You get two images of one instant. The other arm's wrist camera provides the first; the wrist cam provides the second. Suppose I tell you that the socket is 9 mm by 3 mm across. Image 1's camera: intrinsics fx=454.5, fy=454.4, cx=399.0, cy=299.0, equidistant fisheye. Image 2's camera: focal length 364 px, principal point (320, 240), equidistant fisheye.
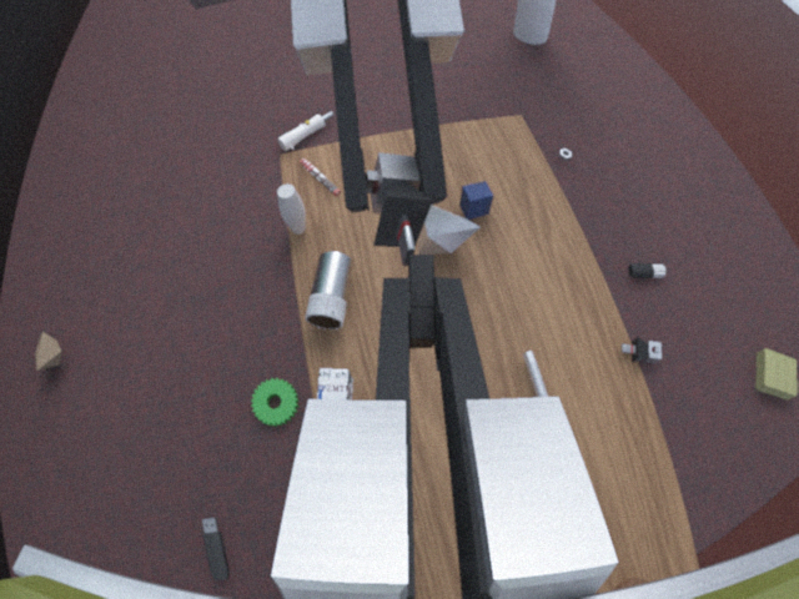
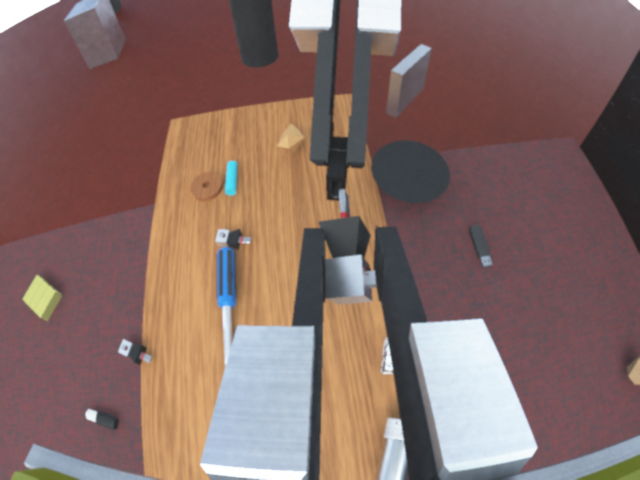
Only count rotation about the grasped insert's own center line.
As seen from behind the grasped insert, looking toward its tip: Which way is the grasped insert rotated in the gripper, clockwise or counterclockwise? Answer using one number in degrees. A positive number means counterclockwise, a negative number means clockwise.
+16

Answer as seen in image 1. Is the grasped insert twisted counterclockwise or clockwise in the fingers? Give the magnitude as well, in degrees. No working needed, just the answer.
16° clockwise

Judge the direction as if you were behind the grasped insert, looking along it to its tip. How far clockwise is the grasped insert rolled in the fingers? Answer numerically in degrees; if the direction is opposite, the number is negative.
-16

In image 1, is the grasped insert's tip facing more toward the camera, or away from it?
toward
